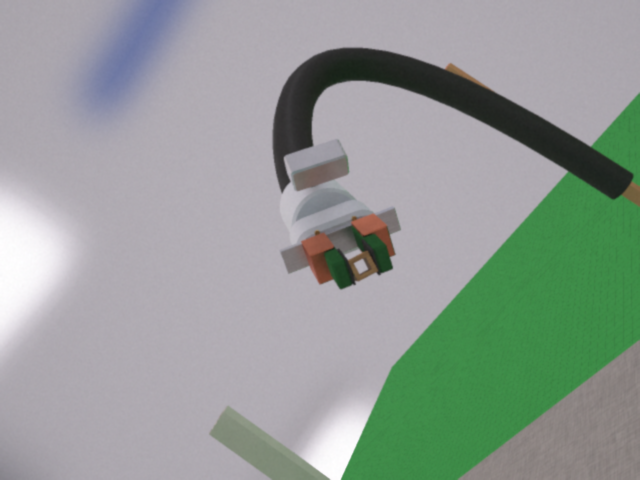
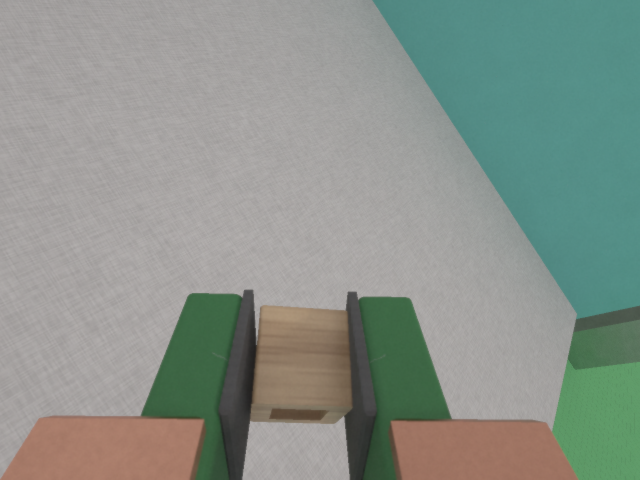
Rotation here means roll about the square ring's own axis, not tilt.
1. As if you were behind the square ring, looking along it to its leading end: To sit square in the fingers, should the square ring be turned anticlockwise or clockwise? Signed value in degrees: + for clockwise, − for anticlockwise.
-6
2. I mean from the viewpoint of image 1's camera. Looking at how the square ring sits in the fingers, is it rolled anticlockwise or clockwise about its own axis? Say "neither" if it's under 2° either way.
anticlockwise
